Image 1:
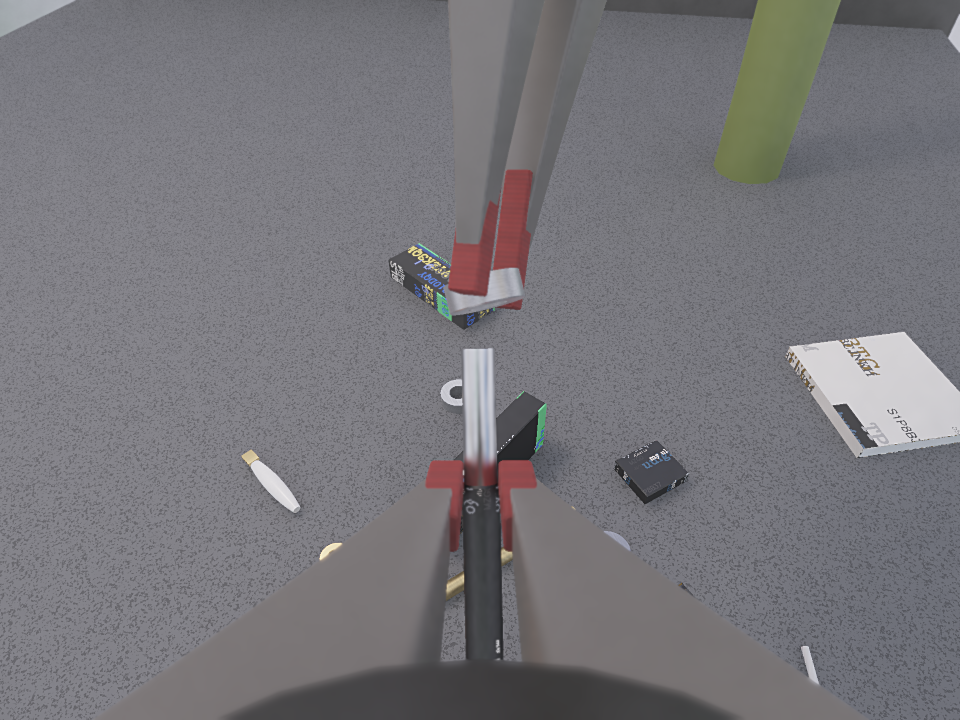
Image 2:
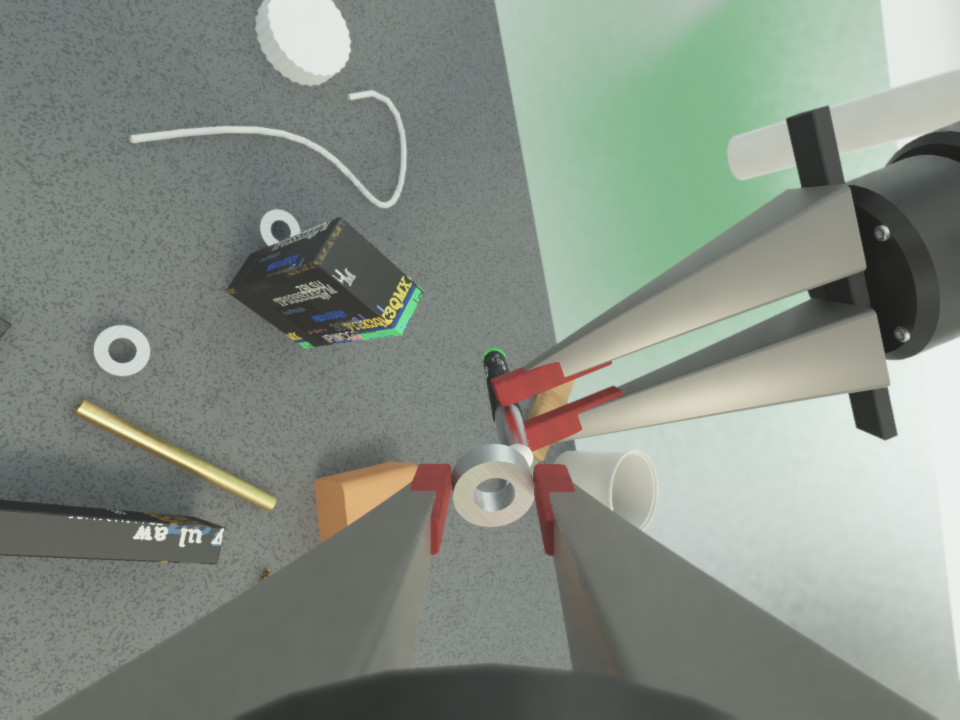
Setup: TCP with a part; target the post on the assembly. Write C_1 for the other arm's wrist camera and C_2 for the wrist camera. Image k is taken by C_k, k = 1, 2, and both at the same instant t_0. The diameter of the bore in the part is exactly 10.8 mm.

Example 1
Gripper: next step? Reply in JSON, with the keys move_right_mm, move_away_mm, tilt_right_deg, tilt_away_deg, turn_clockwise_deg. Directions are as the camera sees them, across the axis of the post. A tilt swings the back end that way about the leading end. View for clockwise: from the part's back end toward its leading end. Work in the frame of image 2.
{"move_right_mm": 8.1, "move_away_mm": 1.5, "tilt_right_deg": -1, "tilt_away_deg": -12, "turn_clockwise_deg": 0}

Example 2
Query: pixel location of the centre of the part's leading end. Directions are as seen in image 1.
[487, 306]

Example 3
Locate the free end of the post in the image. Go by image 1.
[477, 349]

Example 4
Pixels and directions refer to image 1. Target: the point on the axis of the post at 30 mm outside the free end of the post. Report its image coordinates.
[475, 233]

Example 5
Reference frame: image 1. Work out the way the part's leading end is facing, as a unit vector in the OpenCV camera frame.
[0.24, 0.97, 0.01]

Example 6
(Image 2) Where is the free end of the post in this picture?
[517, 458]

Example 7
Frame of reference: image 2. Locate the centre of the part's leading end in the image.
[490, 476]

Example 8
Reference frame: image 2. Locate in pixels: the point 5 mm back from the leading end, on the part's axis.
[493, 488]

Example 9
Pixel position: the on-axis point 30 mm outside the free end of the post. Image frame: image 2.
[529, 509]

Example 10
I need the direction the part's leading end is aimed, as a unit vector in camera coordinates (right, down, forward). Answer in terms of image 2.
[-0.10, -0.46, 0.88]

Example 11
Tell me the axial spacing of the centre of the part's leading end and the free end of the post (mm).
11.6

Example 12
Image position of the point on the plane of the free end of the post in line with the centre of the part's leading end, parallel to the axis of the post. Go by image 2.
[488, 458]

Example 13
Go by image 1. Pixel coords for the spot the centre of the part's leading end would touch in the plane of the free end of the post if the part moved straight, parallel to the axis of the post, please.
[488, 348]

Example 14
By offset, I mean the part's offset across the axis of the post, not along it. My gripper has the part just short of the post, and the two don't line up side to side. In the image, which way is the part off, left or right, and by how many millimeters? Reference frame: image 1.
Right, 2.9 mm

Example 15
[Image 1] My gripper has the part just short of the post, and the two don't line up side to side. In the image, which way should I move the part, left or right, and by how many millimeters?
Left, 2.9 mm
